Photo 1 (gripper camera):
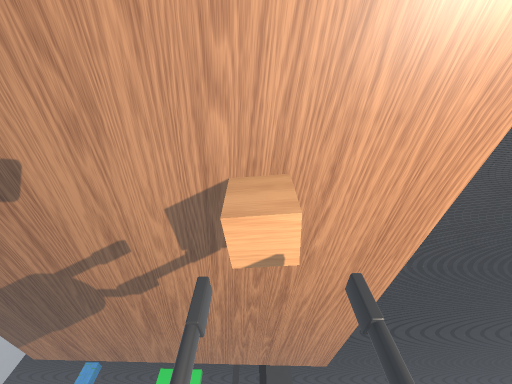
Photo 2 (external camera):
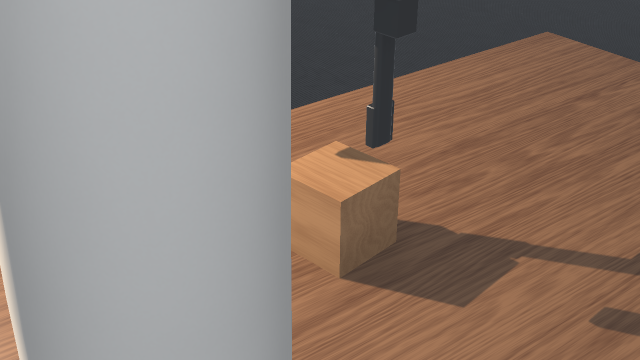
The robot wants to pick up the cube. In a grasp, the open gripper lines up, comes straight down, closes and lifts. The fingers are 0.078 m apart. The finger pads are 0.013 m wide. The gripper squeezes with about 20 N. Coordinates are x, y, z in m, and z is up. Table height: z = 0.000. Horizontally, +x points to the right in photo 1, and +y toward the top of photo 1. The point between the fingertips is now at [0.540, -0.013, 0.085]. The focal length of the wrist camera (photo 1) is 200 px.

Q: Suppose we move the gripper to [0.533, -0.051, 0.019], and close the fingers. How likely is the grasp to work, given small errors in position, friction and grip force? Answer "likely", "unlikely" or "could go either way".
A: unlikely
